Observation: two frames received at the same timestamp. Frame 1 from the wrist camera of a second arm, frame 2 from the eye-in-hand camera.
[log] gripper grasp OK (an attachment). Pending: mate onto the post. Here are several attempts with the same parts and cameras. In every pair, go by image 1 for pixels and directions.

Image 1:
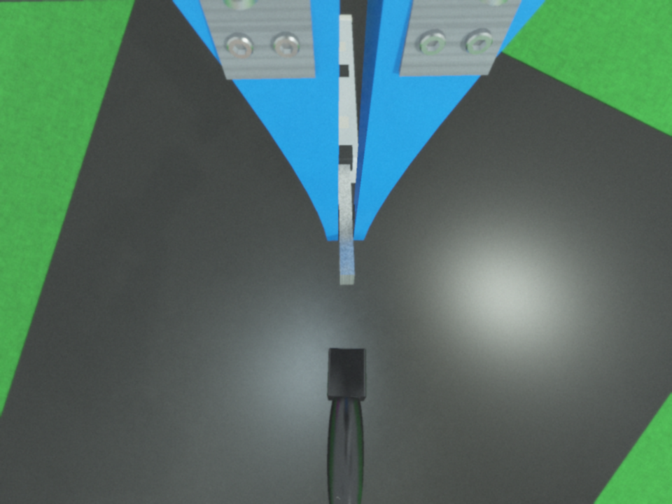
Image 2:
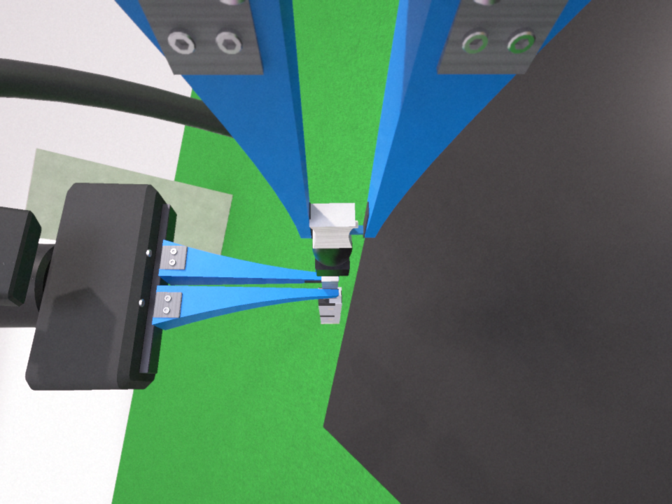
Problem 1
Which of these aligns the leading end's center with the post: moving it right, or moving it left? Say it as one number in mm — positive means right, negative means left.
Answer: 1.1
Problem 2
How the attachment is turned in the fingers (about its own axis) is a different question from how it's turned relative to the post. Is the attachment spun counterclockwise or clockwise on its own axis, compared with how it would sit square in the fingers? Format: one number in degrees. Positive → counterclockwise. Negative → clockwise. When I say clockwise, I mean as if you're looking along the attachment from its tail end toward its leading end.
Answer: 0
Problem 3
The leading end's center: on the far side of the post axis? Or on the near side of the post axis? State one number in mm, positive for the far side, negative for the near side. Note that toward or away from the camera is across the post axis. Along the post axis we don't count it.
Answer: 1.6
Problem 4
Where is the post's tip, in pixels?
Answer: (347, 279)
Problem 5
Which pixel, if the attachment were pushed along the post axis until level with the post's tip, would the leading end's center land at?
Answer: (344, 281)
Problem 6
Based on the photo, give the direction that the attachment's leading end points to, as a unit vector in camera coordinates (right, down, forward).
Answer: [0.03, -0.90, 0.43]

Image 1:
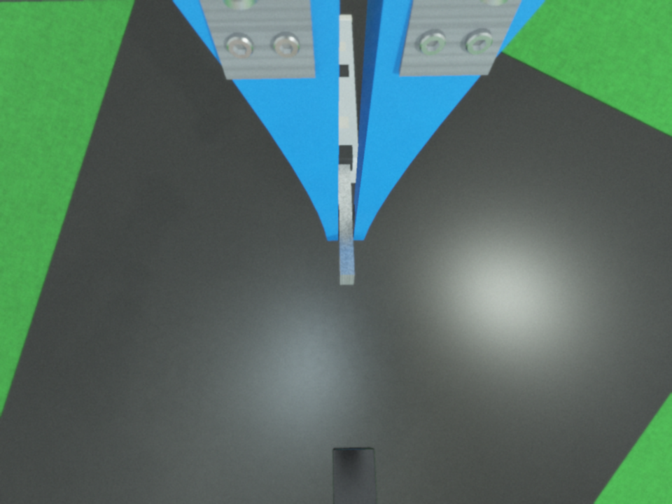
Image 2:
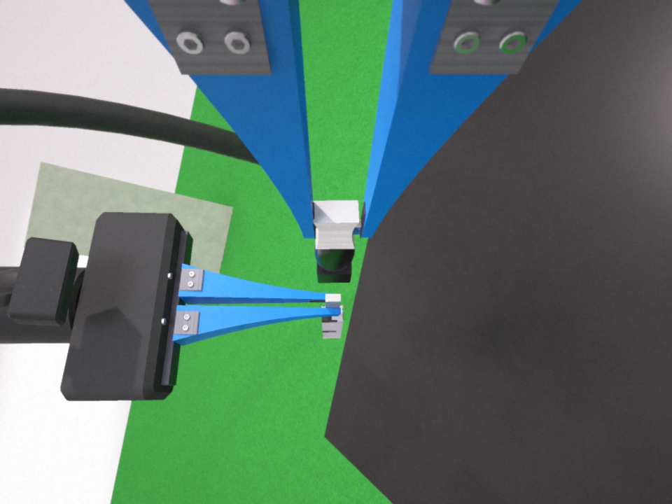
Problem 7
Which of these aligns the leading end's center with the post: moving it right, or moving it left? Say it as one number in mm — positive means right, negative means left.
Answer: 0.0
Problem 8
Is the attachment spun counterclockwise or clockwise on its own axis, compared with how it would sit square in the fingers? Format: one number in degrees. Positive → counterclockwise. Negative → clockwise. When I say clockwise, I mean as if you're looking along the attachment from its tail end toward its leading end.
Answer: 0
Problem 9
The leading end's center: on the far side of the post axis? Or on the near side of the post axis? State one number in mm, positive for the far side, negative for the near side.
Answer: 0.0
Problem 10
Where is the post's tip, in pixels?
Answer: (347, 279)
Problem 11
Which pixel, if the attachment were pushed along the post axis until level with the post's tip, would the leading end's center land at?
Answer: (347, 279)
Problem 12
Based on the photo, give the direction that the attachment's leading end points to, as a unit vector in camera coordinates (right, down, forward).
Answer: [-0.02, -0.90, 0.43]

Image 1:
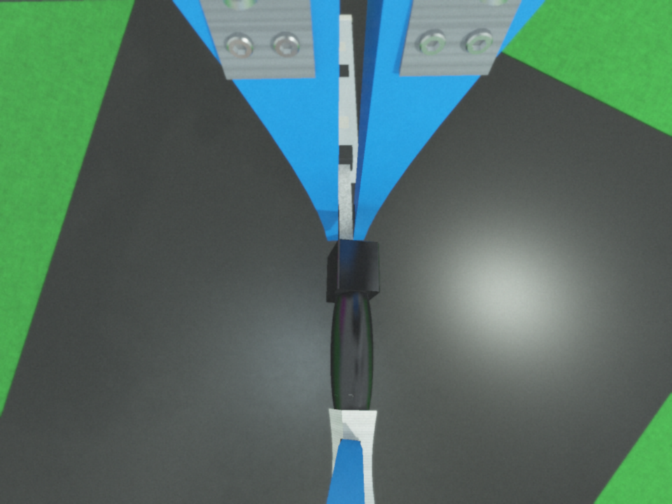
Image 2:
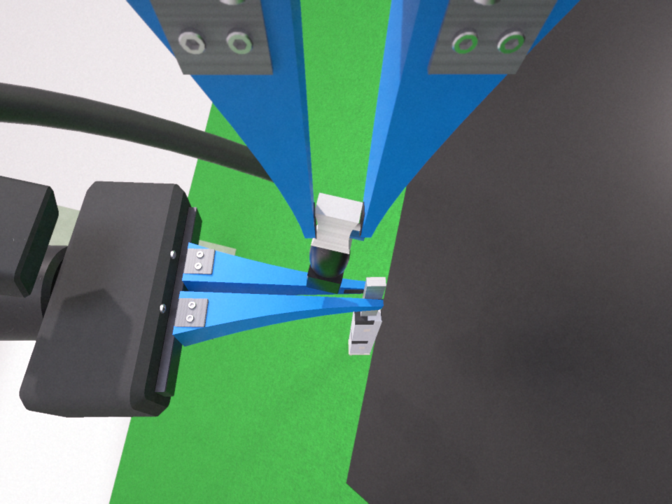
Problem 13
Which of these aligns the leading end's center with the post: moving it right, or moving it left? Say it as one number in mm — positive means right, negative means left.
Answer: -2.1
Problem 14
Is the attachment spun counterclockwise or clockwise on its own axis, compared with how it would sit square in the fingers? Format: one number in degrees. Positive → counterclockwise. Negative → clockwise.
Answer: -13
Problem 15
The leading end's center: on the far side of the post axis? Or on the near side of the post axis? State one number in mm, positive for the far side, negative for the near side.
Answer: -30.9
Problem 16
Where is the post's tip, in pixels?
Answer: (347, 279)
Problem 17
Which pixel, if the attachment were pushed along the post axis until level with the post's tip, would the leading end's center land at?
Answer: (351, 247)
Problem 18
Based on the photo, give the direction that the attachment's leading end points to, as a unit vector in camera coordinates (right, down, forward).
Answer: [0.02, -0.94, 0.35]

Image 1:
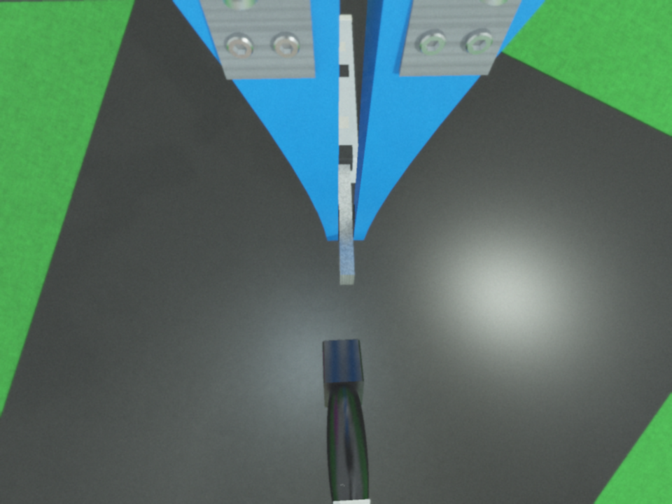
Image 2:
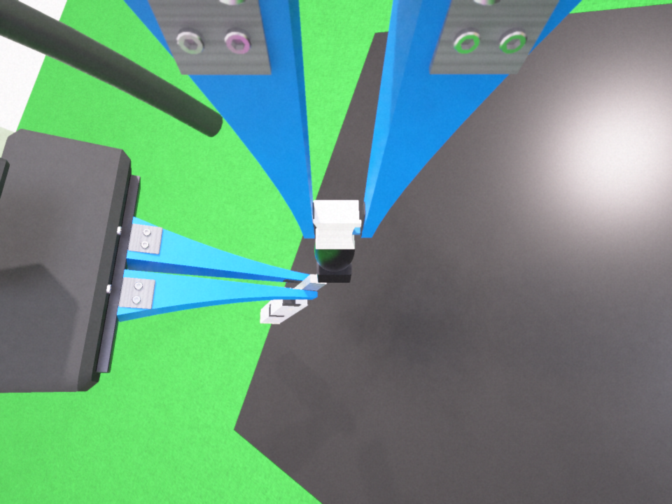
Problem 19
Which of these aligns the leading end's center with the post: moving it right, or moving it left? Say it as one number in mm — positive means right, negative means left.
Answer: 3.3
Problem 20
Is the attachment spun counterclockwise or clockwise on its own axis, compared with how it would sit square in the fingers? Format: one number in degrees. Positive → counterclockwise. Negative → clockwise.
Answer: -1
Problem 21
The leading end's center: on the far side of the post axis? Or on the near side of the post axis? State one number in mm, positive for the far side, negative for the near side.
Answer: -0.5
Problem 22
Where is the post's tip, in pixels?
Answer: (347, 279)
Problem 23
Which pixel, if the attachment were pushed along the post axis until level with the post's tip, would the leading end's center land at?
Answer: (339, 279)
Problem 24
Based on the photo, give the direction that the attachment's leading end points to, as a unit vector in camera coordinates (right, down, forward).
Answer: [-0.05, -0.70, 0.71]

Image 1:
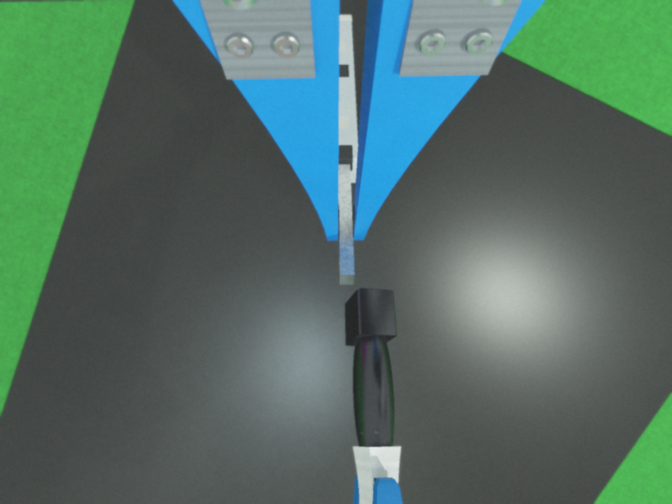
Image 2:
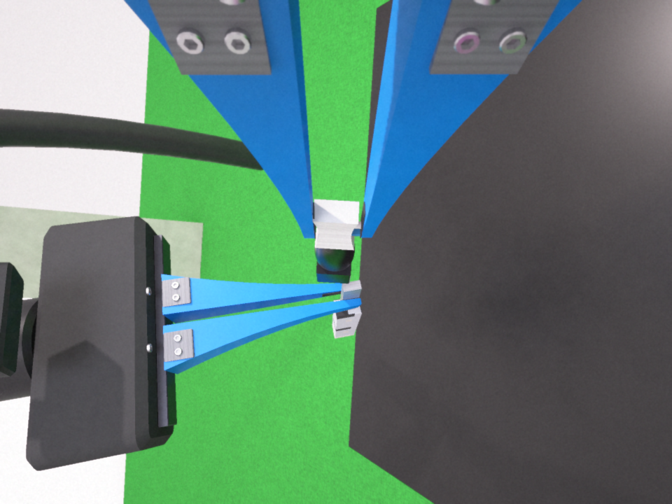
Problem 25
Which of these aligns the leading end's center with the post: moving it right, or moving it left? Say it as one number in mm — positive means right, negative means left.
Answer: -8.0
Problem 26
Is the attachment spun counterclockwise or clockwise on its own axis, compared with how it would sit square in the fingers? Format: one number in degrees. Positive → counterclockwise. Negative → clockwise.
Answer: -4
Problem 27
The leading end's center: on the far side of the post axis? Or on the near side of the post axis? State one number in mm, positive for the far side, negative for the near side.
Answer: -9.7
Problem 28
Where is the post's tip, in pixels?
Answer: (347, 279)
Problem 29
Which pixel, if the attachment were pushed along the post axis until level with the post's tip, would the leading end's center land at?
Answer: (366, 270)
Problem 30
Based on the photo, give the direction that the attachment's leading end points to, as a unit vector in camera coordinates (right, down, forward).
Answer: [-0.01, -0.90, 0.43]
